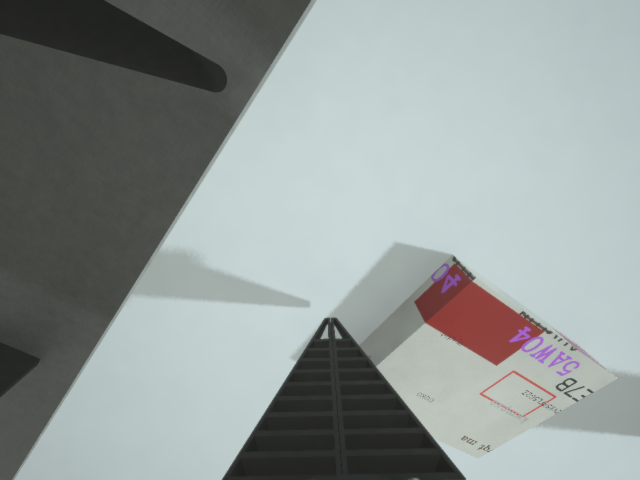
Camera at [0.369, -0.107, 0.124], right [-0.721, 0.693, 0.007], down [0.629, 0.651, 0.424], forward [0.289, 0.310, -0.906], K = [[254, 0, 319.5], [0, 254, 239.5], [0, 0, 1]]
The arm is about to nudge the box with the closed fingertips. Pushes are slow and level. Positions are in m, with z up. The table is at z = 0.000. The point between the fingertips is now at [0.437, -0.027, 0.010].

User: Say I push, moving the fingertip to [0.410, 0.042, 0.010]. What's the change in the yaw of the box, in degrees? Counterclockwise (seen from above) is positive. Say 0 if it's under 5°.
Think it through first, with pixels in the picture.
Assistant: The push goes from [330, 320] to [435, 358].
In the picture, it goes mostly right.
The center of mass is at [467, 371].
The push's line passes through the center of mass.
Pushing right, through the center of mass, slides it with almost no turn.
Answer: 0
